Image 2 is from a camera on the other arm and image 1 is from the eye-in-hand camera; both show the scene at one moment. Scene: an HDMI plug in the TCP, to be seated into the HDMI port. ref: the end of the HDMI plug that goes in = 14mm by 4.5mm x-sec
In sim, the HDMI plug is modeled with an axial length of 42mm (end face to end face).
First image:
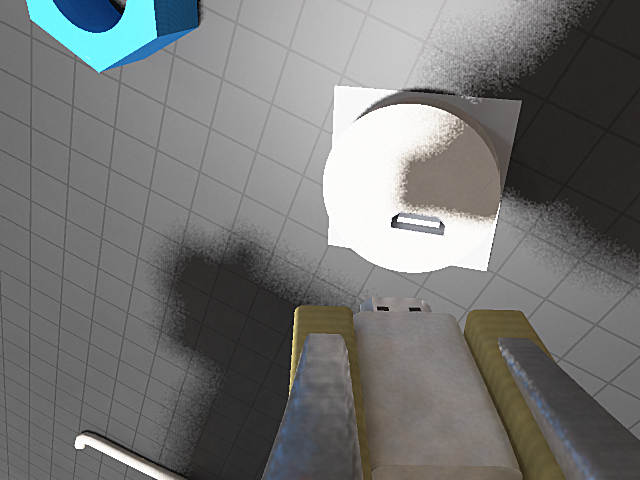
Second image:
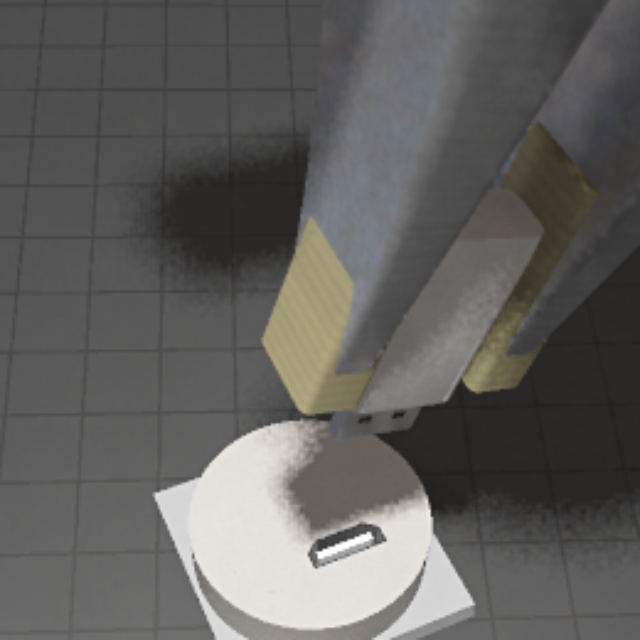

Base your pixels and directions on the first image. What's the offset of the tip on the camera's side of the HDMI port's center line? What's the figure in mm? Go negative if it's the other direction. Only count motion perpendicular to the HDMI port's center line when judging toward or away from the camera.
-2
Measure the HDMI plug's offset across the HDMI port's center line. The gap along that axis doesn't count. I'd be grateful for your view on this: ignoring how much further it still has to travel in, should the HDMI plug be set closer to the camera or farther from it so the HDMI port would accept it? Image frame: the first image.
closer
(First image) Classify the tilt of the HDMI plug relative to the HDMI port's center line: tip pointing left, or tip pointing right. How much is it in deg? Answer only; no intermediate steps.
18 degrees left
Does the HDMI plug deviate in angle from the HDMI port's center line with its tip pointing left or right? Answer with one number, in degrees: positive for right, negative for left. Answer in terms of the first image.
-18
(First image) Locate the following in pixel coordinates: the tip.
(394, 306)
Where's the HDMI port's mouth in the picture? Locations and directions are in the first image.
(417, 223)
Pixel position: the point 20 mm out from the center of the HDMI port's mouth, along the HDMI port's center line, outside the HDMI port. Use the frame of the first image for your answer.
(406, 255)
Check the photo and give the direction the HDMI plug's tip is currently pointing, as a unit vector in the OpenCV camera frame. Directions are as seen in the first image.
[-0.01, -0.45, 0.89]
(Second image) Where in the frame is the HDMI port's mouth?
(345, 543)
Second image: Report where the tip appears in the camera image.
(366, 424)
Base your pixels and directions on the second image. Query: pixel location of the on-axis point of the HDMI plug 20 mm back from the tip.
(413, 333)
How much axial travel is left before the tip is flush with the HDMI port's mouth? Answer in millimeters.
40 mm
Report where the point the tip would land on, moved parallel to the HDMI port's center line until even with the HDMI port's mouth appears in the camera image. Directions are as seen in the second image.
(354, 548)
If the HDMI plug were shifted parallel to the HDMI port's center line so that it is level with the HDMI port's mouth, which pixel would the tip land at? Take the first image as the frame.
(420, 229)
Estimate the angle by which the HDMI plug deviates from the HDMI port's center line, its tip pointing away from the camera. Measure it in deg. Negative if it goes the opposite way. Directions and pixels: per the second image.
-9
